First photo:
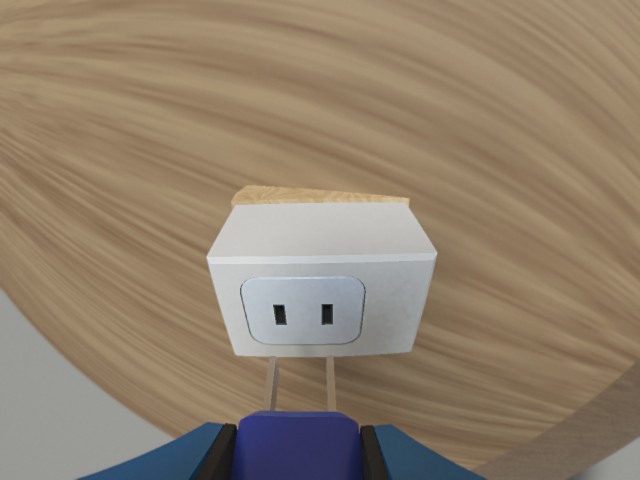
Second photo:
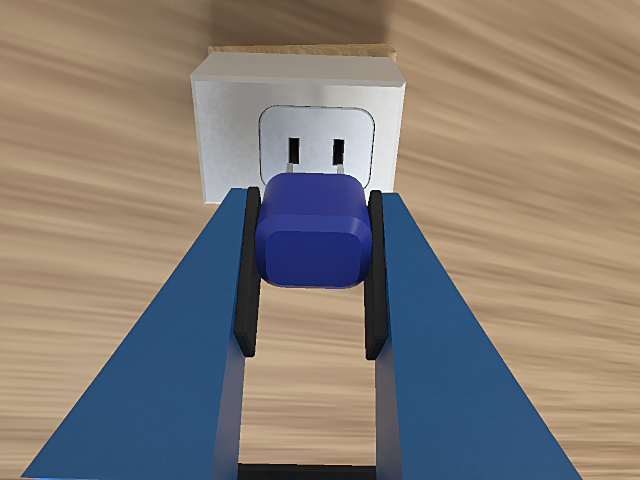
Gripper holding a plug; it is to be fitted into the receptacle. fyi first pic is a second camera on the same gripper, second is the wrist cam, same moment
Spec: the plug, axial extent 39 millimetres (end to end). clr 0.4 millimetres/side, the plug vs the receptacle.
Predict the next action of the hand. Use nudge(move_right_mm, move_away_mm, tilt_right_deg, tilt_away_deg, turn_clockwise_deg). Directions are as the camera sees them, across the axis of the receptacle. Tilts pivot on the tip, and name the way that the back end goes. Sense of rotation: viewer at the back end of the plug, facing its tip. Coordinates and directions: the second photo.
nudge(0.1, 0.0, 0, 0, 0)
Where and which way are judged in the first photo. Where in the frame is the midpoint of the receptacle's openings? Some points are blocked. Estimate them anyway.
(303, 315)
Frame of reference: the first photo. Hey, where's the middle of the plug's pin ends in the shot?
(302, 363)
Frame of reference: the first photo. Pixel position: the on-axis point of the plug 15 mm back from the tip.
(299, 421)
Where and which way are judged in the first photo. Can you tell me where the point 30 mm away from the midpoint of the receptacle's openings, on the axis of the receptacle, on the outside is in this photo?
(299, 416)
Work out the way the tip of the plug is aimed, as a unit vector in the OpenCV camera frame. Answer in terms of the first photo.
[-0.01, -0.50, 0.86]
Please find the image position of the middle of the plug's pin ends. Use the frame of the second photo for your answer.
(315, 174)
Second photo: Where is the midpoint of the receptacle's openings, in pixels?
(316, 151)
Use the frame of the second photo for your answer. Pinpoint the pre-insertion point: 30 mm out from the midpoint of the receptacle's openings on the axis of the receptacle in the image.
(314, 199)
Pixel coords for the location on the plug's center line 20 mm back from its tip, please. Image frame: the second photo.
(314, 211)
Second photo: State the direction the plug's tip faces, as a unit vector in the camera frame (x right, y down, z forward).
[0.00, -0.52, 0.85]
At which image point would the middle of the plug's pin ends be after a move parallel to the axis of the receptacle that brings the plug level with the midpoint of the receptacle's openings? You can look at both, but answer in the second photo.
(315, 151)
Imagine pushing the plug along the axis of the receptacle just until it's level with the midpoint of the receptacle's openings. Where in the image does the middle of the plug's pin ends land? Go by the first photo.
(303, 315)
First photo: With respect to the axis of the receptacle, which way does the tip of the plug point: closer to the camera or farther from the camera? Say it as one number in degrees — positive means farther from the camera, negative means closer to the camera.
0
